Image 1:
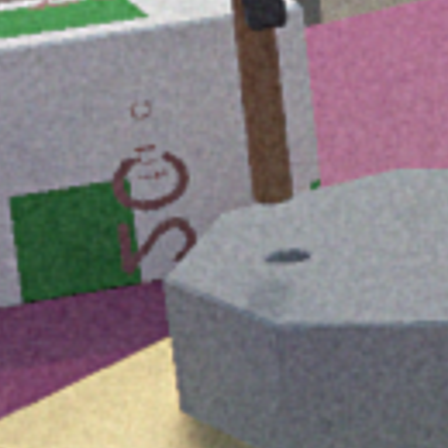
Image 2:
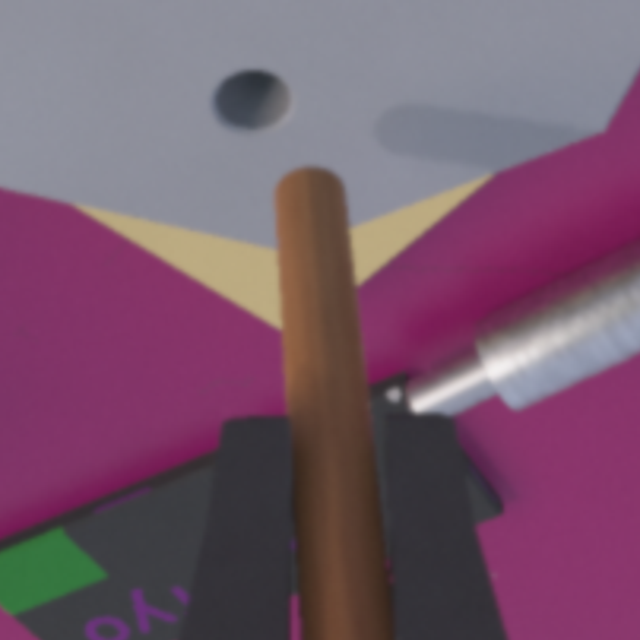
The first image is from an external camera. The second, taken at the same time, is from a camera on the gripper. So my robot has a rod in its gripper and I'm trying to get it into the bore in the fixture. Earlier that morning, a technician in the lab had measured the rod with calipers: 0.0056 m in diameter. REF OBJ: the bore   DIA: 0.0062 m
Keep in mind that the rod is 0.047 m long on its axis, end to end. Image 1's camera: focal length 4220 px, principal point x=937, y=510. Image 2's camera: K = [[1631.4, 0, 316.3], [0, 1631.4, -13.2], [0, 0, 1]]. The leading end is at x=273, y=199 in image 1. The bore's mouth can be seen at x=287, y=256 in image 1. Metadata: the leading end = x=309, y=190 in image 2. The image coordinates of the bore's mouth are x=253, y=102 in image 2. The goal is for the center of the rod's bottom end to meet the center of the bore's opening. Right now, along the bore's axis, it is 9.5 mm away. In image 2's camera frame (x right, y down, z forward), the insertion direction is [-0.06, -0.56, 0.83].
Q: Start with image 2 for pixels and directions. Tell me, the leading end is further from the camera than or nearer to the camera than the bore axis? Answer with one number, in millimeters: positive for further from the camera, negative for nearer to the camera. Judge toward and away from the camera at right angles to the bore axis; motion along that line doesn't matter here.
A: 1.5

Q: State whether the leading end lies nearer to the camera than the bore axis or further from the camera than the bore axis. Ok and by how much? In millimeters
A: 1.5 mm further
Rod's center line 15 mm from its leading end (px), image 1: x=261, y=92
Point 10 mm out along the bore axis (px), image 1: x=280, y=186
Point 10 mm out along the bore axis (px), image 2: x=257, y=184
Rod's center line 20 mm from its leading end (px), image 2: x=326, y=389
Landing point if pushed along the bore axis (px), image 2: x=303, y=113
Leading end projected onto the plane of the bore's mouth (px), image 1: x=280, y=266

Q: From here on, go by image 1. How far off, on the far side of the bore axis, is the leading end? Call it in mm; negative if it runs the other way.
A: -4.1

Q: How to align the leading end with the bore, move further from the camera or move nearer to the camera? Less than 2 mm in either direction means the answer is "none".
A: Further
